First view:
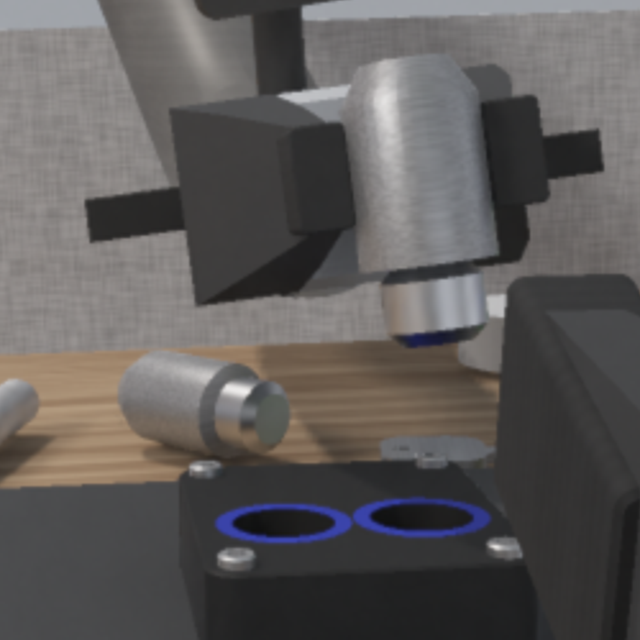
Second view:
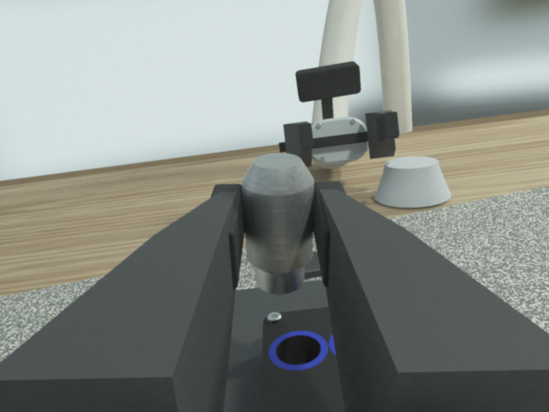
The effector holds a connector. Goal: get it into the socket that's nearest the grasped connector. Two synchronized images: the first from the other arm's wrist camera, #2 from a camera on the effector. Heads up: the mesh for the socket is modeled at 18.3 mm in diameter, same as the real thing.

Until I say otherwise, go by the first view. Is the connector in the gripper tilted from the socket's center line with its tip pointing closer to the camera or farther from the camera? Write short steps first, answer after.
If it were straight, the connector would be seen about 79° from end-on
It's seen about 86° from end-on
Its upper end leans 86 - 79 = 7° farther from the camera, so its tip points closer to the camera
=> closer
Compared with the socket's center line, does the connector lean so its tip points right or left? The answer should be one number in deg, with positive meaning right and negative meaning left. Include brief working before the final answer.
Tip at (439, 342)
30 mm back along its center line: (417, 171)
If it were straight, that would be at (439, 170)
The difference has a component of 22.3 px left
At about 5.87 px/mm, that's 22.3 / 5.87 = 3.8 mm
Its upper end leans asin(3.8 / 30) = 7° that way, so its tip points right
=> +7
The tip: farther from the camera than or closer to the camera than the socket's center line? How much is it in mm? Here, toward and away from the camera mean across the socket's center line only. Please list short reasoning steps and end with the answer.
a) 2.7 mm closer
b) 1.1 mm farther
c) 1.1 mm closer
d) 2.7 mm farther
The first view: tip at (439, 342), socket at (421, 517)
The second view: tip at (280, 284), socket at (298, 349)
Let g be the gap along the axis, d the offset away from the first view's camera, and s the offset to the right in the first view
s ≈ 3.0 mm
In the first view it looks 30.4 mm out along the axis: 0.96 g + 0.28 d = 30.4
In the second view it looks 23.2 mm out along the axis: 0.79 g - 0.6 d + 0.14 s = 23.2
Solving: g = 30.9 mm, d = 2.7 mm
=> d
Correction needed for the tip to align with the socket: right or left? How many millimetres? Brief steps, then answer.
Tip at (439, 342), socket at (421, 517)
Gap along the axis ≈ 30.9 mm
Pushed straight in, it lands at (438, 512)
Its miss has a component of 17.3 px right
Scale that way ≈ 5.71 px/mm
Offset = 17.3 / 5.71 = 3.0 mm
=> left, 3.0 mm
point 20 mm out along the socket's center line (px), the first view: (421, 406)
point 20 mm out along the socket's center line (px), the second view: (292, 306)
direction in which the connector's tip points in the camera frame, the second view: [0.03, 0.91, 0.42]
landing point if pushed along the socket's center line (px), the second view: (289, 353)
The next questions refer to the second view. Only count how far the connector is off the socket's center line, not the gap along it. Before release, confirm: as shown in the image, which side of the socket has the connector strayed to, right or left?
Left
